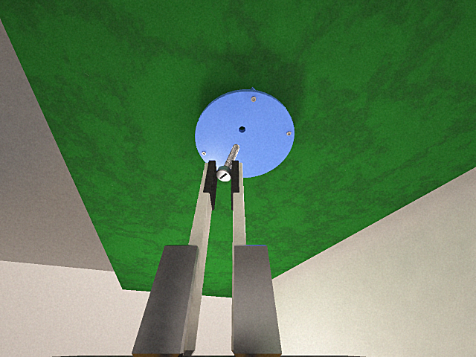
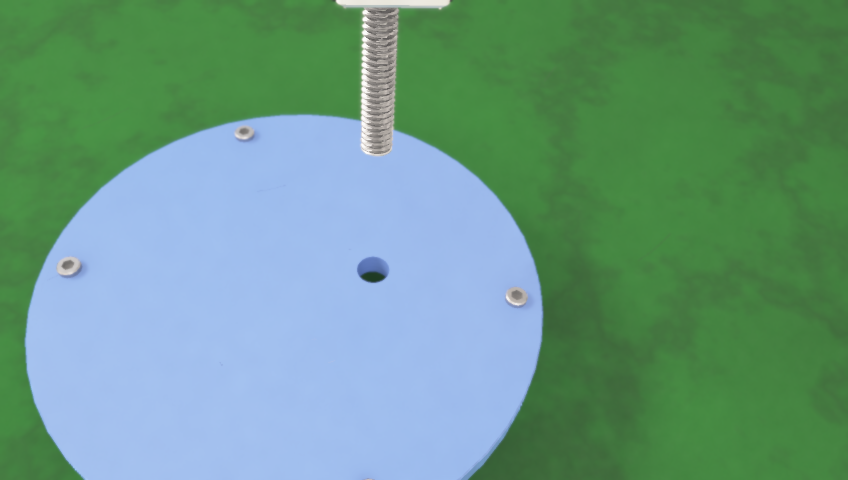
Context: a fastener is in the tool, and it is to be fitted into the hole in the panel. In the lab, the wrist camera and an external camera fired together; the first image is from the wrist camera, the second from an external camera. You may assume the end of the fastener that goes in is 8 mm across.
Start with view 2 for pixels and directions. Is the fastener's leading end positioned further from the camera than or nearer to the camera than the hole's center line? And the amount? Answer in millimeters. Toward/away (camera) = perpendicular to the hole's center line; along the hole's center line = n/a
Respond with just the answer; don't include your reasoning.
further, 7.7 mm

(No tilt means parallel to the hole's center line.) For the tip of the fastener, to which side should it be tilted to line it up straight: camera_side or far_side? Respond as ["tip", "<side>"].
["tip", "far_side"]

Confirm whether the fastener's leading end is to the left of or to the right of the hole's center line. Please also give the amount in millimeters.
left, 0.3 mm
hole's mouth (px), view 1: [242, 129]
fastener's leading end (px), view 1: [236, 146]
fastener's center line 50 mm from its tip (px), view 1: [223, 175]
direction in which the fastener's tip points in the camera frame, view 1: [0.25, -0.66, 0.71]
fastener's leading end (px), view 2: [376, 149]
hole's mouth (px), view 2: [373, 269]
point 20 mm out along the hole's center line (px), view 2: [374, 225]
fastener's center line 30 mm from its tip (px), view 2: [380, 31]
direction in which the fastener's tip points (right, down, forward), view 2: [-0.07, 0.79, 0.61]
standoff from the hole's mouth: 40.5 mm
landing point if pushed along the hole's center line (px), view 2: [372, 248]
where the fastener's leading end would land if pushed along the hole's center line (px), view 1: [236, 129]

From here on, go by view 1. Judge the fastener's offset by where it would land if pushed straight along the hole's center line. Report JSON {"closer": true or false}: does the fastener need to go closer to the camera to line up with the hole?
{"closer": false}

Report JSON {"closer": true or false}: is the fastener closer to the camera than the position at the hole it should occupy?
{"closer": true}

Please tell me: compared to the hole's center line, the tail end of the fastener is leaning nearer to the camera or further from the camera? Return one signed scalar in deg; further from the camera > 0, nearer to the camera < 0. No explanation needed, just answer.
-1.9

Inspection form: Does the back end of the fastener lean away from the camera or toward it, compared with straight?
The back end leans 1.9° toward the camera.
